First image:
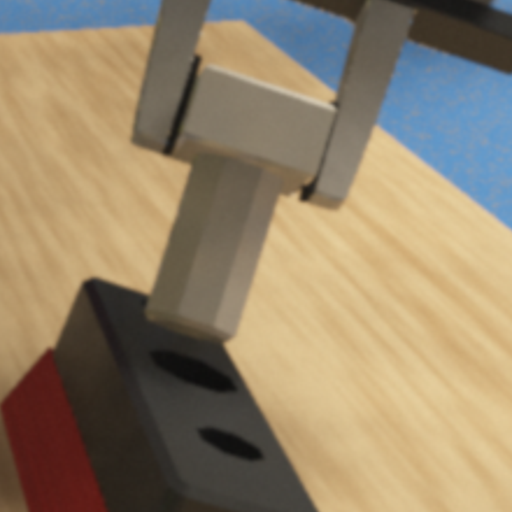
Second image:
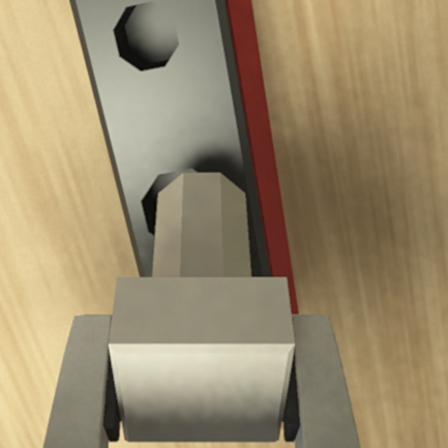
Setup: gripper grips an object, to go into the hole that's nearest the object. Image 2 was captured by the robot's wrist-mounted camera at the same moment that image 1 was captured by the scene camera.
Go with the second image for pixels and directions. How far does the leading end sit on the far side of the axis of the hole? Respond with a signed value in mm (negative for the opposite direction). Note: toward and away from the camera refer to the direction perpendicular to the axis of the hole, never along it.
-5
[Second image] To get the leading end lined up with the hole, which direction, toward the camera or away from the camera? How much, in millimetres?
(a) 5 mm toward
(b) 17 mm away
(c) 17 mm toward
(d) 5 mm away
d
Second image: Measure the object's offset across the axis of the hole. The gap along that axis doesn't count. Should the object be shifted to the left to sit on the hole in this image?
Yes
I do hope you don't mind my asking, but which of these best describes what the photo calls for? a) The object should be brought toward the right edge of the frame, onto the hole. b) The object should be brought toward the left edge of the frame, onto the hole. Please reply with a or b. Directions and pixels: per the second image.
b
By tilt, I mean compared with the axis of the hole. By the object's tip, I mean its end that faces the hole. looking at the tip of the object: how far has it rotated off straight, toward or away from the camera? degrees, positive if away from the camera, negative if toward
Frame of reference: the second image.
-21°
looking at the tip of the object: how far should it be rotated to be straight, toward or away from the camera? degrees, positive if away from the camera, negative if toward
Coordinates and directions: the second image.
+21°
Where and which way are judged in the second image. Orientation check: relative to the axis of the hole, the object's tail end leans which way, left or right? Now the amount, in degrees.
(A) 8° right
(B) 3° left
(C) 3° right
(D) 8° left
A
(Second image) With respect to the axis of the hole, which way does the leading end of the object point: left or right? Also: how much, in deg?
Left, 8°
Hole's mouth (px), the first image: (193, 371)
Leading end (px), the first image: (187, 330)
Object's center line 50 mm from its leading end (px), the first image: (261, 97)
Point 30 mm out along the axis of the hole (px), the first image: (250, 237)
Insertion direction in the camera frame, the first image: [-0.39, 0.91, 0.14]
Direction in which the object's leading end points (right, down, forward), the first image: [-0.28, 0.93, -0.22]
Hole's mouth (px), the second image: (183, 210)
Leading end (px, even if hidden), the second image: (201, 203)
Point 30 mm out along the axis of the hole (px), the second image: (170, 260)
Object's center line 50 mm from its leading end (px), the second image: (201, 401)
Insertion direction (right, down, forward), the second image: [0.06, -0.41, 0.91]
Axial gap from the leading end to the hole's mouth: 9 mm
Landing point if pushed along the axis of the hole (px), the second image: (203, 192)
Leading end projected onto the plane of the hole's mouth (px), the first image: (171, 369)
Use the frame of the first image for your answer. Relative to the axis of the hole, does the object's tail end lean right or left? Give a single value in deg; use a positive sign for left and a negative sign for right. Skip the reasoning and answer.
5
